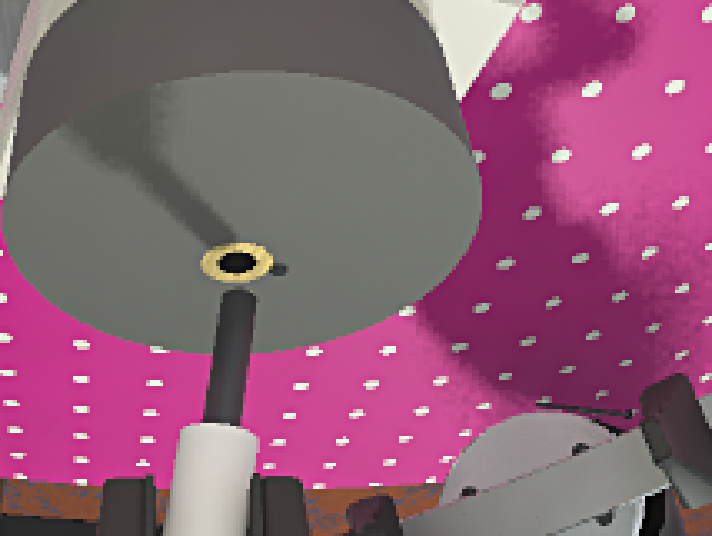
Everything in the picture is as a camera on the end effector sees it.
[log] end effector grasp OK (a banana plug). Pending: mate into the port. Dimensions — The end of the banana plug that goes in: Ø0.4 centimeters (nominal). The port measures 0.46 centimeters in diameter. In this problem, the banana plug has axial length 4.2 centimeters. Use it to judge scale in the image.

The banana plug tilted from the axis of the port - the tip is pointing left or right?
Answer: Right
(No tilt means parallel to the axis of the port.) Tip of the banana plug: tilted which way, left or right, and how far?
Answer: 8.7° to the right
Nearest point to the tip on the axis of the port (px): (238, 293)
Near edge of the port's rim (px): (236, 251)
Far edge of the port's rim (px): (237, 273)
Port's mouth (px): (237, 262)
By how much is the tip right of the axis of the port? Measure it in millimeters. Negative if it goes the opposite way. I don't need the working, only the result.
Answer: 0.2
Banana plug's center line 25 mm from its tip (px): (209, 499)
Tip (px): (239, 294)
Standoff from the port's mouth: 4.3 mm
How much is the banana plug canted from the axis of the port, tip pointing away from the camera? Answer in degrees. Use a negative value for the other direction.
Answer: -1.6
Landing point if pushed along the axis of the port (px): (238, 262)
